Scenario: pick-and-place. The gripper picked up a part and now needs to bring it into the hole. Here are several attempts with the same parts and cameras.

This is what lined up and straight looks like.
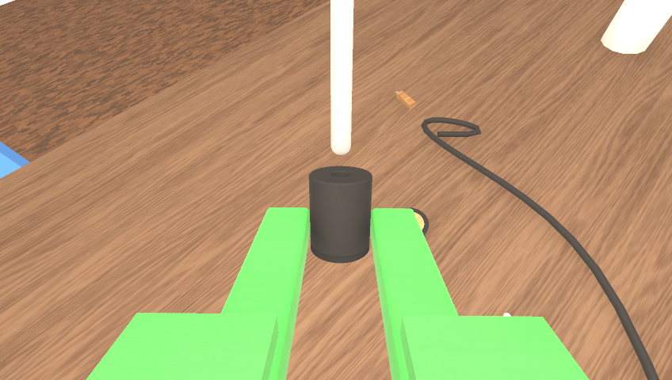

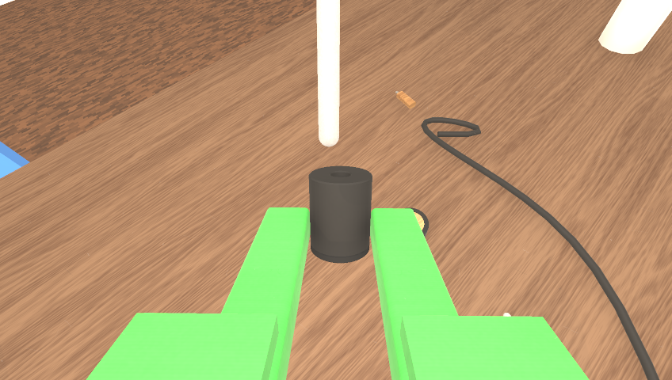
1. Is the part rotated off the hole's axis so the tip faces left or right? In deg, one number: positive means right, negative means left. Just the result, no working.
0.0
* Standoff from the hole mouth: 8.3 mm

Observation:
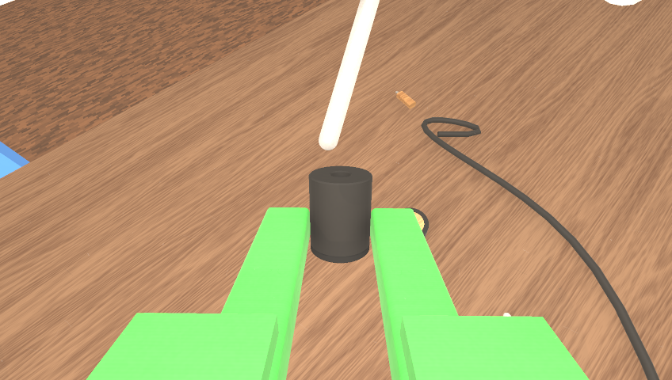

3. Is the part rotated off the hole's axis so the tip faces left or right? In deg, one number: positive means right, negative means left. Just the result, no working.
-16.2
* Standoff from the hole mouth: 6.5 mm

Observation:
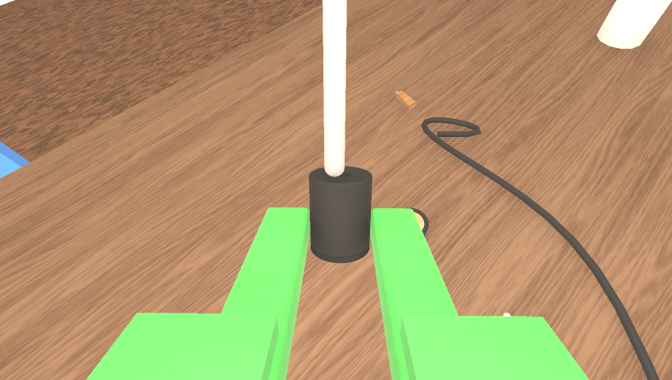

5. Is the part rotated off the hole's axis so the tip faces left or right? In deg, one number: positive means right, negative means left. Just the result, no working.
0.0
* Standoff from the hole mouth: 0.2 mm

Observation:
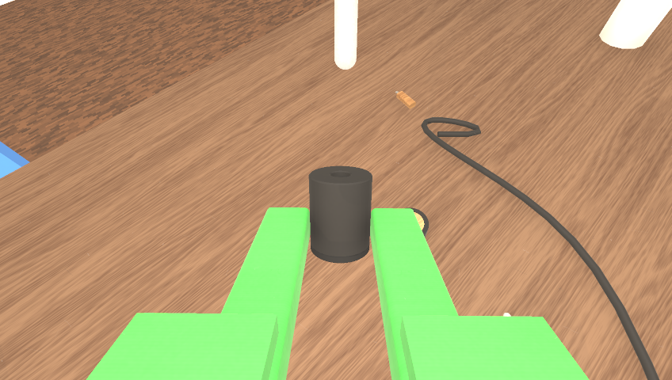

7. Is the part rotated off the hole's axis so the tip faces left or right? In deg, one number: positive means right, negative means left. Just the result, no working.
-0.2
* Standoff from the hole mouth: 28.5 mm

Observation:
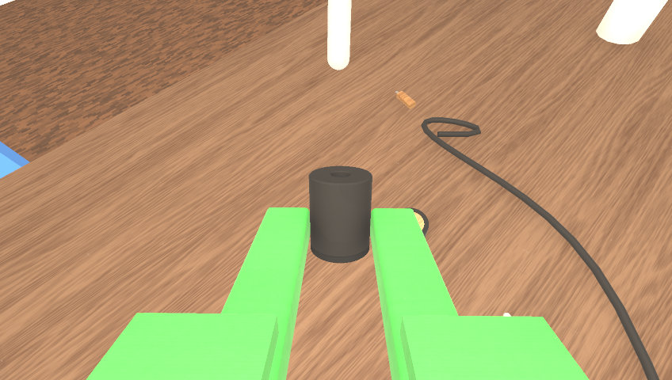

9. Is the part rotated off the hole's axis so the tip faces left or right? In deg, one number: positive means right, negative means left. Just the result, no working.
-1.0
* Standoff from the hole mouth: 28.4 mm

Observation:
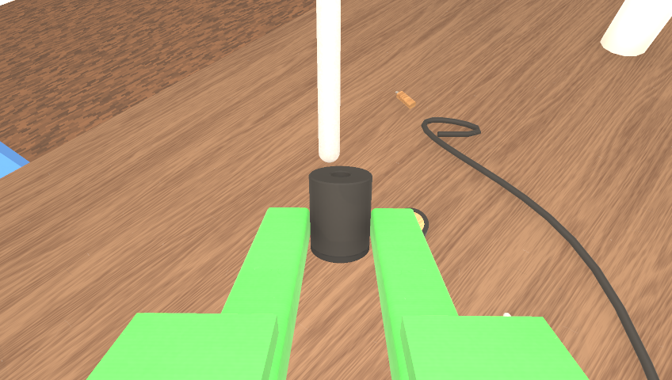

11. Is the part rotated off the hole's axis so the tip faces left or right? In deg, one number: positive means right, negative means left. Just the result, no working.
0.0
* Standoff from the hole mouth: 4.8 mm
